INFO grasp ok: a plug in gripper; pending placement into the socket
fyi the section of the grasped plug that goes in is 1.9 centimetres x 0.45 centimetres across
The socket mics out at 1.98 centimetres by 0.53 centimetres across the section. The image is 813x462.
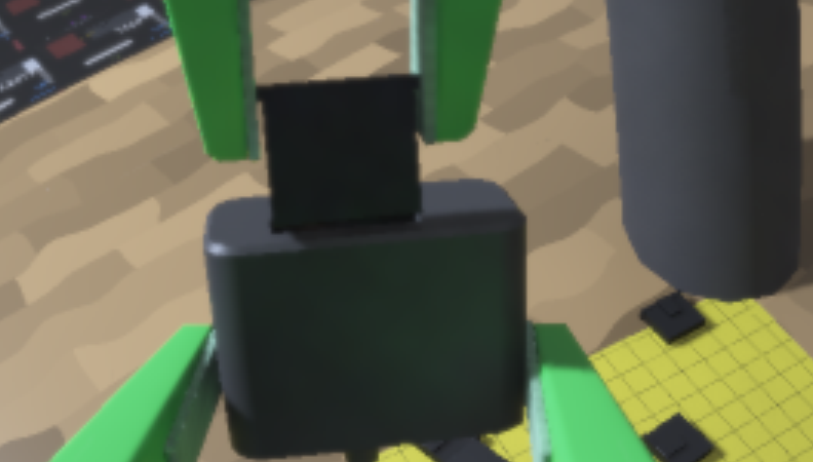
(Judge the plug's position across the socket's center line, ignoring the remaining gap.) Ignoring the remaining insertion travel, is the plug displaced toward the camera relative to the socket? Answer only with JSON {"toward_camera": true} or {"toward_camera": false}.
{"toward_camera": true}
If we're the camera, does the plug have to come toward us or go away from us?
away from us
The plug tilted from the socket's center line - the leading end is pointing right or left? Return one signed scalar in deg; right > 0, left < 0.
1.1
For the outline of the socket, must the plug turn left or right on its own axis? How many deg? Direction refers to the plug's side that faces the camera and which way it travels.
2.2° left
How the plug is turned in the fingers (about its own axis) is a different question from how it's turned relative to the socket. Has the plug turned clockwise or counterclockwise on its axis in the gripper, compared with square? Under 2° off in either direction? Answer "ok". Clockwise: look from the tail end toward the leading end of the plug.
ok
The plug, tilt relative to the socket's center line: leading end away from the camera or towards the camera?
Towards
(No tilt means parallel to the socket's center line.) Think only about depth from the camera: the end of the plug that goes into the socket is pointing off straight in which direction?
Toward the camera
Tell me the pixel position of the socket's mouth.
[344, 220]
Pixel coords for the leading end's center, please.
[346, 218]
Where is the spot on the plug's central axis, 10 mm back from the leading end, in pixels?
[340, 140]
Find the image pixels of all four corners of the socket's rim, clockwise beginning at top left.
[269, 220], [415, 208], [422, 221], [270, 234]
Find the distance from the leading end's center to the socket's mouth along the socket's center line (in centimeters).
0.16
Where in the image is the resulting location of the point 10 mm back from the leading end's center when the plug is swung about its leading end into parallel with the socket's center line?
[342, 143]
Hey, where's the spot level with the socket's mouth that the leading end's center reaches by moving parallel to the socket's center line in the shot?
[347, 230]
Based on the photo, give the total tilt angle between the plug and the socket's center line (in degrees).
9.7
